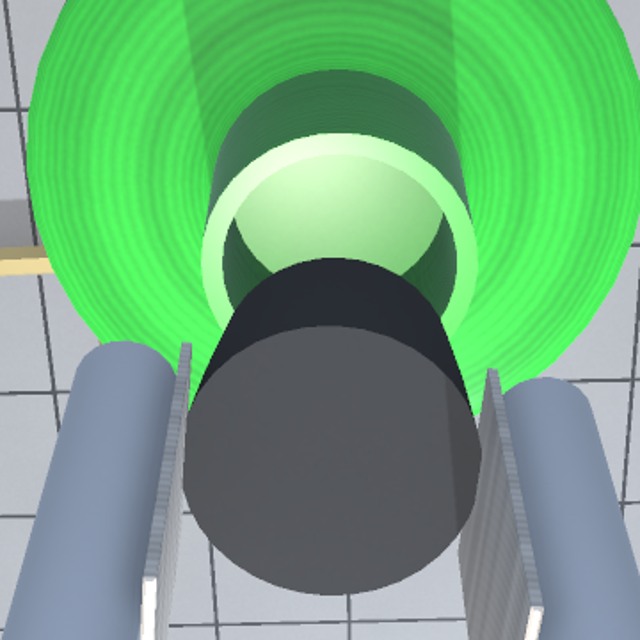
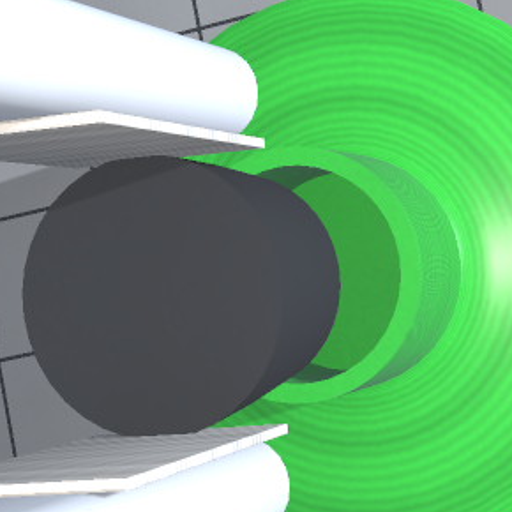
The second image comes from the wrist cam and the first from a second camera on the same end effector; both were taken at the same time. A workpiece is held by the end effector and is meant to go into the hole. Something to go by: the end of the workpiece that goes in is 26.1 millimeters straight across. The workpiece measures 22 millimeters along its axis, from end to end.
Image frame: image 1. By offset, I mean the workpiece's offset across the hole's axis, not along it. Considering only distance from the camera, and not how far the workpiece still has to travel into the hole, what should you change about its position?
Move it closer to the camera
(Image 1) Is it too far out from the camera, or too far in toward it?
Too far out from the camera, 0.9 mm.
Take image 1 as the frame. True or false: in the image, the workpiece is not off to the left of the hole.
False
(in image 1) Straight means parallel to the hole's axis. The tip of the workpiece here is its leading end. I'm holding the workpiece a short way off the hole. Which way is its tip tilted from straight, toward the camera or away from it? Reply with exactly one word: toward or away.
away
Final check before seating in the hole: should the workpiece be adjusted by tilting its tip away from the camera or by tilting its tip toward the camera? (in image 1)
It should be adjusted by tilting its tip 3° toward the camera.
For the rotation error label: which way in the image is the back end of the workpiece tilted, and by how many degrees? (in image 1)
Left, 2°
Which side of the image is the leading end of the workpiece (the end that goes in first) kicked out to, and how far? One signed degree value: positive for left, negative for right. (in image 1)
-2°
